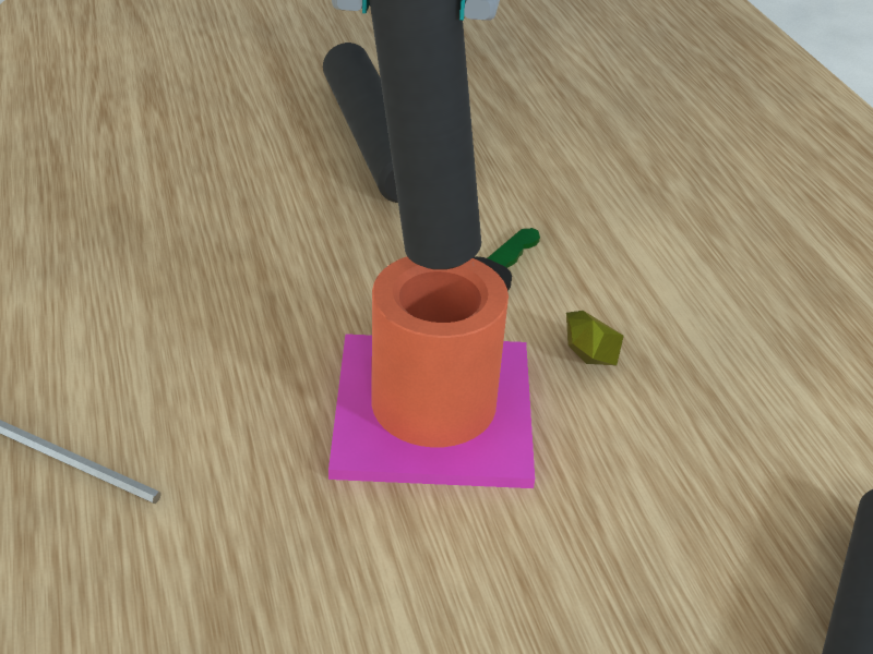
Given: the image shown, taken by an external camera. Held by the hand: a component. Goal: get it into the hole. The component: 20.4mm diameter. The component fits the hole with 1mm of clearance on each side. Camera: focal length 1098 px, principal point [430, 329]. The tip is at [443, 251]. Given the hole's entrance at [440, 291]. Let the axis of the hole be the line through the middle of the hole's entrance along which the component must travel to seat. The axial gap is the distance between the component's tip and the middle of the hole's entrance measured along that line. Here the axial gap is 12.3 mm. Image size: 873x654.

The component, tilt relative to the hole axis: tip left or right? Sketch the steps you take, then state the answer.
Tip at [443, 251]
50 mm back along its center line: [424, 81]
If it were straight, that would be at [453, 80]
The difference has a component of 29.3 px left
At about 4.24 px/mm, that's 29.3 / 4.24 = 6.9 mm
Its tail end leans asin(6.9 / 50) = 8° that way, so its tip points right
So: Right
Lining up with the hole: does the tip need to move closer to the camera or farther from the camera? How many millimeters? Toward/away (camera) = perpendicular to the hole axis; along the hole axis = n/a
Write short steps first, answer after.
Tip at [443, 251], hole at [440, 291]
Gap along the axis ≈ 12.3 mm
Pushed straight in, it lands at [441, 287]
Its miss has a component of 4.7 px farther from the camera
Scale that way ≈ 2.3 px/mm
Offset = 4.7 / 2.3 = 2.0 mm
So: Closer, 2.0 mm
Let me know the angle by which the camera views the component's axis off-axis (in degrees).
54 degrees
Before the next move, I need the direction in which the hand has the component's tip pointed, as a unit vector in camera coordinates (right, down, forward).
[0.10, 0.76, 0.65]
